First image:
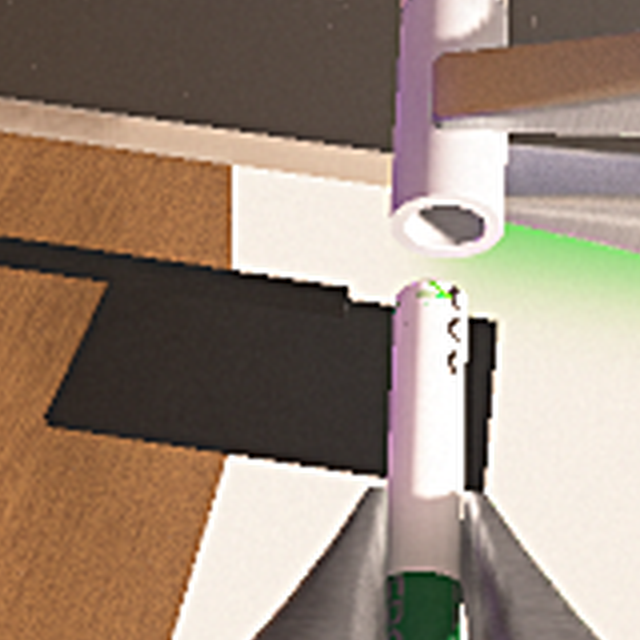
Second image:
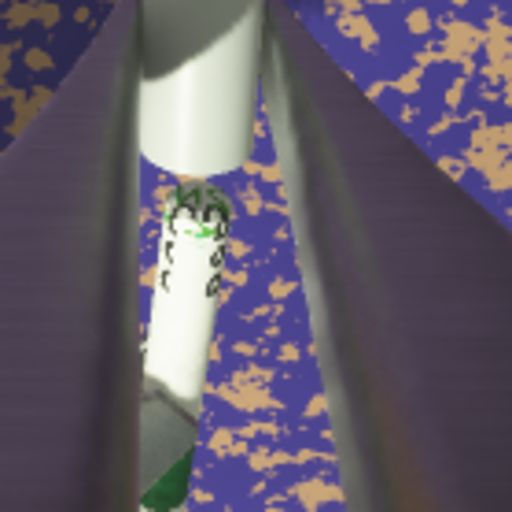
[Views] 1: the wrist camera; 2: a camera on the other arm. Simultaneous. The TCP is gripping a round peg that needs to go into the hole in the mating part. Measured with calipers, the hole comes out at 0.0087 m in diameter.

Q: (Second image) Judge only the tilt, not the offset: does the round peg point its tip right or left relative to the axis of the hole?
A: right
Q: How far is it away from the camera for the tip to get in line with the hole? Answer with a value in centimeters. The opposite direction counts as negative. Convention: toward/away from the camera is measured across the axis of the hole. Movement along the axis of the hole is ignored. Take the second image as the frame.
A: -0.14
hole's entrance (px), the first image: (446, 228)
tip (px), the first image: (430, 294)
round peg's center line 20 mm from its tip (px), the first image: (425, 454)
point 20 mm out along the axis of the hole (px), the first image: (439, 387)
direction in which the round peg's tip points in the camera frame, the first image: [0.05, -0.89, 0.45]
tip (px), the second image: (200, 195)
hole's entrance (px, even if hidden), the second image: (195, 142)
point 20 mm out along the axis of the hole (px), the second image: (188, 284)
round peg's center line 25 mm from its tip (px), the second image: (176, 360)
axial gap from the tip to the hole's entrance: 0.82 cm
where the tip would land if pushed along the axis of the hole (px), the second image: (203, 136)
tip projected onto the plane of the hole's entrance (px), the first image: (433, 231)
